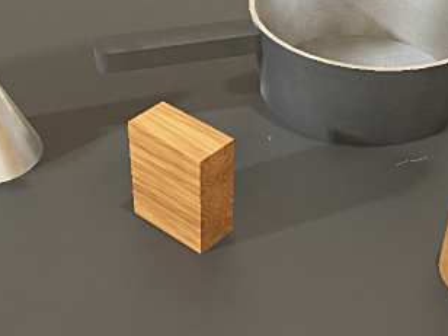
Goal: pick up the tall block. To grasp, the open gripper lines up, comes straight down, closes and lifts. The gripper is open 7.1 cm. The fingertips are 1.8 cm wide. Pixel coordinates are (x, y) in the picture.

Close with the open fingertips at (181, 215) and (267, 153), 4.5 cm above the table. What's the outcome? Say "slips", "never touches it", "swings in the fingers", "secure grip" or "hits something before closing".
secure grip
